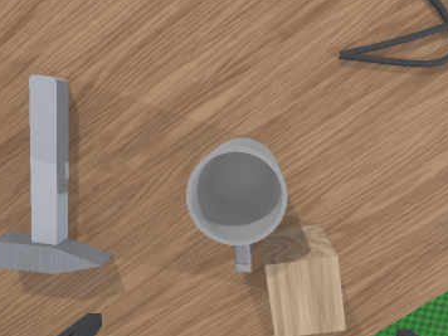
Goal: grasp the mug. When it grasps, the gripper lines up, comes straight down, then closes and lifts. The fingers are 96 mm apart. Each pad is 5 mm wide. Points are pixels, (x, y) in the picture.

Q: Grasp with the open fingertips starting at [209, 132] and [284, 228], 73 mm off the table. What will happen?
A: It's held firmly, and lifts cleanly.
